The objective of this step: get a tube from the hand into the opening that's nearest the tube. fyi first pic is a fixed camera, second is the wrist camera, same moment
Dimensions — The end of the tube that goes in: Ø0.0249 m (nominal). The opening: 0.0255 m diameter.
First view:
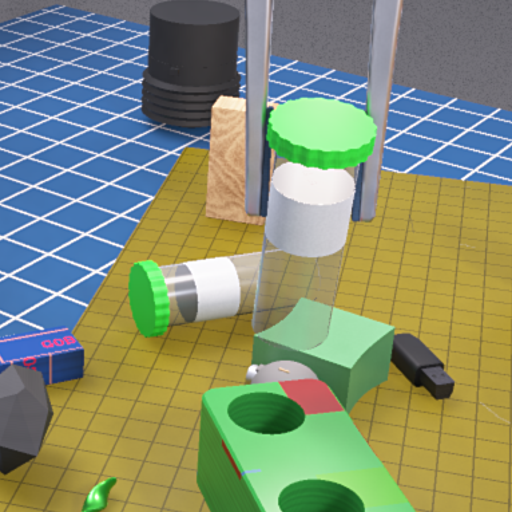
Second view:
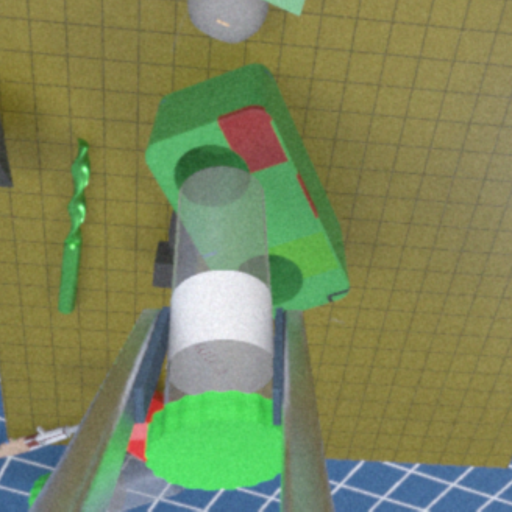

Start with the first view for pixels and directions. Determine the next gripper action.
Swing the tube's rear end 3° left and 9° to the far side, pivoting on its tip. Move the tube 5 mm left and 11 mm to the near side. Then guide it straight in.
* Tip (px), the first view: [289, 328]
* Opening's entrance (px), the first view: [266, 412]
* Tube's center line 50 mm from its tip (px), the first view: [310, 199]
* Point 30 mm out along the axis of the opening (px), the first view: [273, 333]
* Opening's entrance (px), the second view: [212, 176]
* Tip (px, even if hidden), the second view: [221, 195]
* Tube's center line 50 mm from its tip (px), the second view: [221, 346]
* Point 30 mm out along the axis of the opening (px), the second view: [205, 235]
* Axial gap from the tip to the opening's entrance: 26 mm
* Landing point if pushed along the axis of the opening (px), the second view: [225, 148]
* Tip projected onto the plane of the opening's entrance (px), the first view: [283, 396]
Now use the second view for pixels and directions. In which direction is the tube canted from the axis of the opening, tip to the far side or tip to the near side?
Near side
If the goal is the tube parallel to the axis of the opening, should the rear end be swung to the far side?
No
